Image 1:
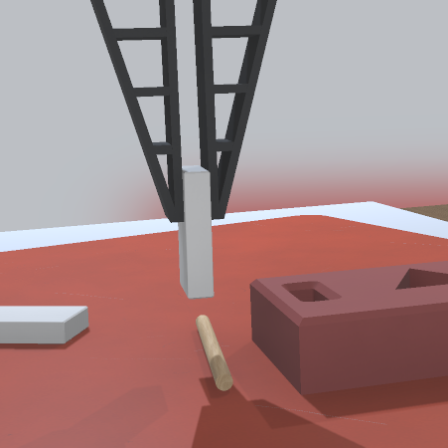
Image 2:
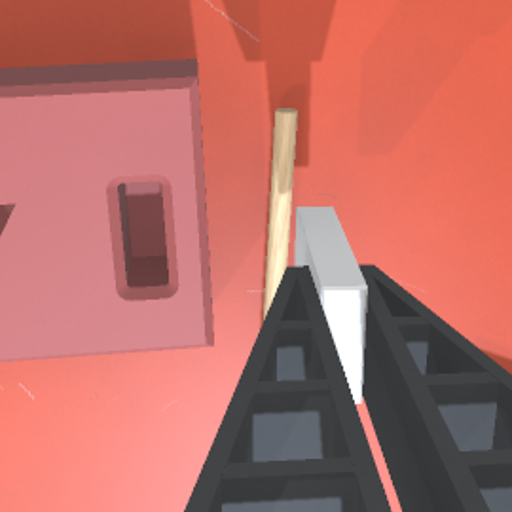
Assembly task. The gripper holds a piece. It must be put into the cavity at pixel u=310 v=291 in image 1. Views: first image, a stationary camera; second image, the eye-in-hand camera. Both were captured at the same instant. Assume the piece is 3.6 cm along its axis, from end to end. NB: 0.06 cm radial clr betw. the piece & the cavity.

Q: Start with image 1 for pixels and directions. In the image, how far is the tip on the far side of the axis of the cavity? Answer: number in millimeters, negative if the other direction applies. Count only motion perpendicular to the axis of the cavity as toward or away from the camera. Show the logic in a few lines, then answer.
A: Image 1: tip at (196, 290), cavity at (310, 291)
Image 2: tip at (312, 255), cavity at (143, 239)
Let g be the gap along the axis, d the offset away from image 1's camera, and s the offset to the right in image 1
s ≈ -33.9 mm
In image 1 it looks 1.2 mm out along the axis: 0.98 g + 0.22 d + 0.01 s = 1.2
In image 2 it looks -1.0 mm out along the axis: 0.39 g + 0.92 d - 0.01 s = -1.0
Solving: g = 2.1 mm, d = -2.3 mm
Final answer: -2.3

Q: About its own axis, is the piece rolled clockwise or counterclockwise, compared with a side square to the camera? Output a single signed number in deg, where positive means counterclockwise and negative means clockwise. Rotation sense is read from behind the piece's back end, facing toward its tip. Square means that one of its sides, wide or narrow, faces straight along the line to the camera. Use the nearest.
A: 7

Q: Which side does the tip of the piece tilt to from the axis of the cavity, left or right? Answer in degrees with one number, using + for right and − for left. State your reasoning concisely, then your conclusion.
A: Tip at (196, 290)
30 mm back along its center line: (193, 189)
If it were straight, that would be at (192, 189)
The difference has a component of 0.8 px right
At about 3.44 px/mm, that's 0.8 / 3.44 = 0.2 mm
Its back end leans asin(0.2 / 30) = 0° that way
Final answer: 0

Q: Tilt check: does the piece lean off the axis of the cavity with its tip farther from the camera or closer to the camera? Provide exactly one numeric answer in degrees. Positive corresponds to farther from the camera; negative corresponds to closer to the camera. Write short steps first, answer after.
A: If it were straight, the piece would be seen about 78° from end-on
It's seen about 78° from end-on
Its back end leans 78 - 78 = 0°
Final answer: 0

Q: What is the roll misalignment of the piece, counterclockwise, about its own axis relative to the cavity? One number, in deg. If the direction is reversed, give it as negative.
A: -3
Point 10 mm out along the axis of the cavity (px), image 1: (309, 258)
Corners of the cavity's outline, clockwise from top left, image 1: (286, 284), (313, 282), (335, 297), (307, 300)
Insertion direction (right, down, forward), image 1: [0.03, 1.00, 0.07]
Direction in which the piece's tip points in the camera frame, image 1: [0.02, 1.00, 0.07]
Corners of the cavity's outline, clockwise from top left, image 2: (116, 186), (160, 184), (169, 289), (126, 292)
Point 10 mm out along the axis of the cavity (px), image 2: (140, 260)
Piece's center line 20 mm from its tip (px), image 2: (327, 301)
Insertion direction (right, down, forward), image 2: [-0.09, -0.31, 0.95]
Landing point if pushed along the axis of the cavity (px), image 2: (311, 251)
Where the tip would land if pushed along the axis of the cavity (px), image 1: (196, 298)

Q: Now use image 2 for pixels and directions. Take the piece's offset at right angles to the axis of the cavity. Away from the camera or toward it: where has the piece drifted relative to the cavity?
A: Away from it

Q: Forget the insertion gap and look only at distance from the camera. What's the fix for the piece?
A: Move it toward the camera.
